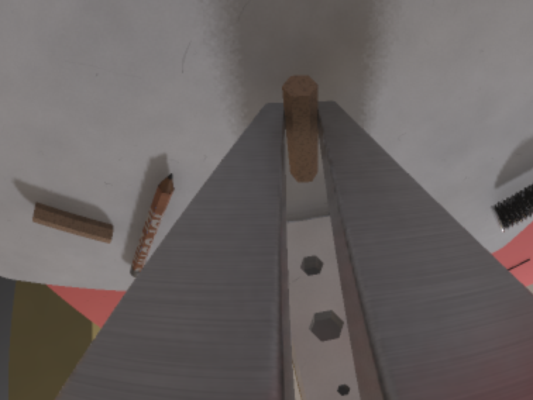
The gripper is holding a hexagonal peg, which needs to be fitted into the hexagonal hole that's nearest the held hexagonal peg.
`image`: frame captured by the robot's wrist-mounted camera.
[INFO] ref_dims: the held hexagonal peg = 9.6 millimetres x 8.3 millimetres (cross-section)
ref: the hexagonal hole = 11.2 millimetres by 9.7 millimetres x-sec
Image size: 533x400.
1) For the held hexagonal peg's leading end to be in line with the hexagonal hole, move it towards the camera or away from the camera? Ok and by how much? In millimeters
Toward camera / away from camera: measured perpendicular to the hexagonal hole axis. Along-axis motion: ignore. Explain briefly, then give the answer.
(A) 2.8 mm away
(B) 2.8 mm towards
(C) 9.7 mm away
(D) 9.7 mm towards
Leading end at (304, 172), hexagonal hole at (311, 265)
Gap along the axis ≈ 62.6 mm
Pushed straight in, it lands at (307, 247)
Its miss has a component of 18.6 px away from the camera
Scale that way ≈ 1.92 px/mm
Offset = 18.6 / 1.92 = 9.7 mm
Answer: D

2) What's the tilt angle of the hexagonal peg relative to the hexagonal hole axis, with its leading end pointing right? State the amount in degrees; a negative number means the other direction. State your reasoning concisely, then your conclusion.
Leading end at (304, 172)
30 mm back along its center line: (300, 111)
If it were straight, that would be at (302, 111)
The difference has a component of 1.5 px left
At about 3.48 px/mm, that's 1.5 / 3.48 = 0.4 mm
Its tail end leans asin(0.4 / 30) = 1° that way, so its leading end points right
Answer: +1

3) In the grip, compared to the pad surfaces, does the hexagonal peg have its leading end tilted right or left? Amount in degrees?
1 degree right
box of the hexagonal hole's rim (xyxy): [300, 255, 323, 275]
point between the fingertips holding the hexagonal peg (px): (300, 108)
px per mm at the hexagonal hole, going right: 2.2
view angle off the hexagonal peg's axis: 35 degrees
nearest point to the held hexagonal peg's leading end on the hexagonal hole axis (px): (310, 196)
